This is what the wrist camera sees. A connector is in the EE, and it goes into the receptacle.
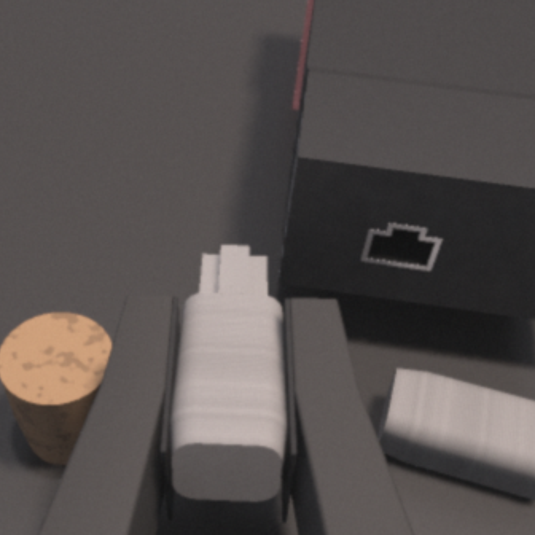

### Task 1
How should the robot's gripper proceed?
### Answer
Tilt the connector's rear end 6° left and 10° away from the camera, pivoting on its tip. Twist it 3° clockwise, as seen from its rear end. Move the connector 31 mm right and 4 mm away from the camera. Then slide it straight in.
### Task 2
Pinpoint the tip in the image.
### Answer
(234, 269)
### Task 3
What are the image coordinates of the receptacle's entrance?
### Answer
(400, 250)
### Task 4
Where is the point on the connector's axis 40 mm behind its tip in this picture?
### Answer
(227, 435)
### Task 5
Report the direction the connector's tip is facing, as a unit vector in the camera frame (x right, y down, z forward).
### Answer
[0.03, -0.61, 0.79]
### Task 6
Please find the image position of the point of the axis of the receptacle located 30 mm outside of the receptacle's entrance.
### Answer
(402, 376)
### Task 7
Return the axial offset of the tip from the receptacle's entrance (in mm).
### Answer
12 mm
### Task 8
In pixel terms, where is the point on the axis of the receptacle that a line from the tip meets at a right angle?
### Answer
(401, 297)
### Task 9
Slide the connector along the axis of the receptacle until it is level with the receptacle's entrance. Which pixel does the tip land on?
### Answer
(242, 223)
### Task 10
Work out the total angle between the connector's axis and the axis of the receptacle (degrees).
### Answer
12°
